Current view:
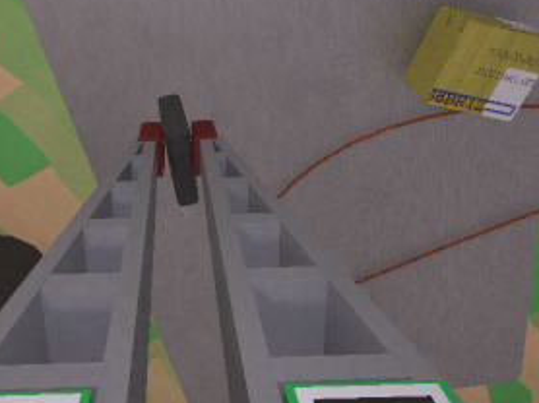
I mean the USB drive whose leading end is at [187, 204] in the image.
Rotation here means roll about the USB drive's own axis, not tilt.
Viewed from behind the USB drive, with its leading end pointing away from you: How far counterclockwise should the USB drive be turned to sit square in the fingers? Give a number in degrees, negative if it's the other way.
-9
